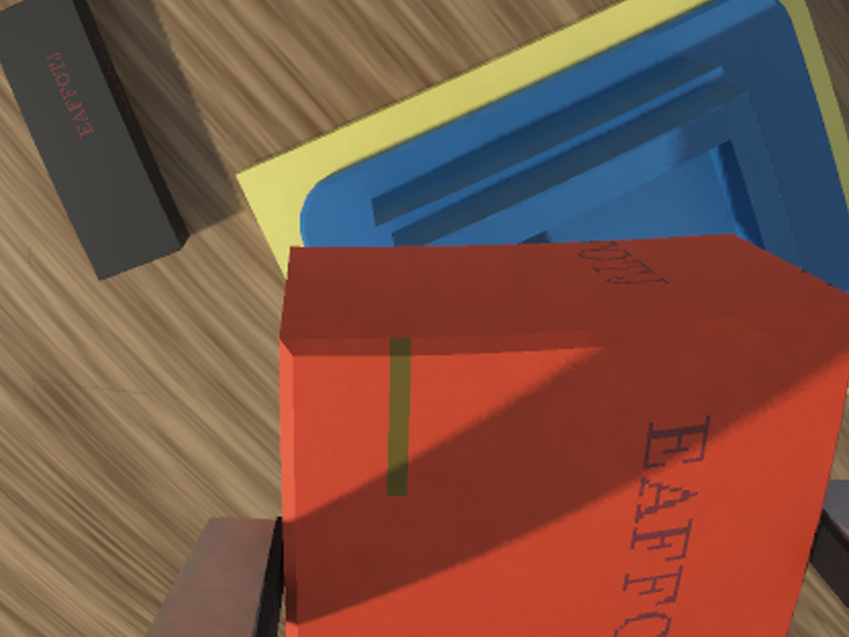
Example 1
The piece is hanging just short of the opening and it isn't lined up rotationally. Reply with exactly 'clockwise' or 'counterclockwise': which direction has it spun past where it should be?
clockwise

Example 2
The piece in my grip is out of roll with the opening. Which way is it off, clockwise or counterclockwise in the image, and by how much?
Clockwise, by 25°.

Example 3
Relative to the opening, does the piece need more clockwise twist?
No.

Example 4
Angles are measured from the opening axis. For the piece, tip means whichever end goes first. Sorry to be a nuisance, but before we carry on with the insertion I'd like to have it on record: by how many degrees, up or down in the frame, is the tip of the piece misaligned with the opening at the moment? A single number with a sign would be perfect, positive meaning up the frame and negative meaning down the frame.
-3°

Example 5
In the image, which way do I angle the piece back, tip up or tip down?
Tip up

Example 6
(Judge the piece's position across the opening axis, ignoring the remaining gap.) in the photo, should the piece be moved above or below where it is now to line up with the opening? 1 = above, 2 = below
2

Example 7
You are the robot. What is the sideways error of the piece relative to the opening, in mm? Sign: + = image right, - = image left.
-30 mm

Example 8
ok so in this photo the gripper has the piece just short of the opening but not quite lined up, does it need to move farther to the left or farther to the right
farther to the right

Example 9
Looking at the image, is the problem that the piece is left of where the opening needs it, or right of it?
It's left of it.
